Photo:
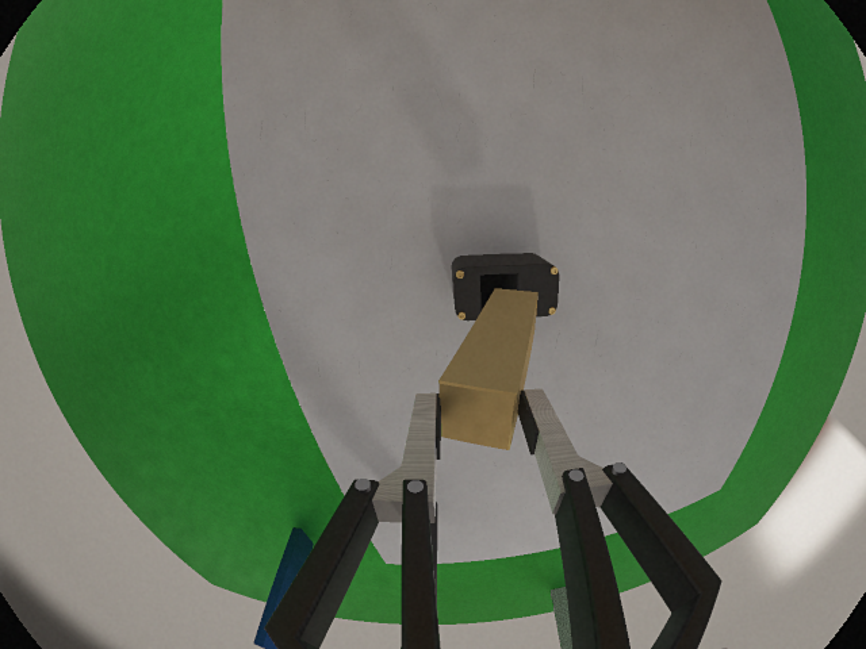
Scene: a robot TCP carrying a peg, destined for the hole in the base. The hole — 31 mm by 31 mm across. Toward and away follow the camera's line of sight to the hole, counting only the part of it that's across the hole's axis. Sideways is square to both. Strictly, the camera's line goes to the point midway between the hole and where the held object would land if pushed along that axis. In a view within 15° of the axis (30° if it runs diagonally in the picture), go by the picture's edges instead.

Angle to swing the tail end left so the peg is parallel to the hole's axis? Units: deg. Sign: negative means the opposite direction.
-17.4

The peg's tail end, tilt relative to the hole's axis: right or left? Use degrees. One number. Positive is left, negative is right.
17.4

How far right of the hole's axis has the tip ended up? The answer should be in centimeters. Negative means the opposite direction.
0.37

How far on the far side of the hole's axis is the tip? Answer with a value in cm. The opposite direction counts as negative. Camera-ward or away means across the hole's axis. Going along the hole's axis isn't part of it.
0.44

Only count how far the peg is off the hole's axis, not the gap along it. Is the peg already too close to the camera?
No
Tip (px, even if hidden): (515, 310)
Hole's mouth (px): (499, 292)
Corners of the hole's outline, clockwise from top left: (480, 275), (517, 273), (517, 309), (481, 311)
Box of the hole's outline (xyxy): [480, 273, 517, 311]
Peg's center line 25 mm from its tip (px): (510, 324)
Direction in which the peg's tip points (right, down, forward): [0.36, -0.40, 0.84]
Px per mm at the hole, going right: 1.2
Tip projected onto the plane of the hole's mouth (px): (505, 294)
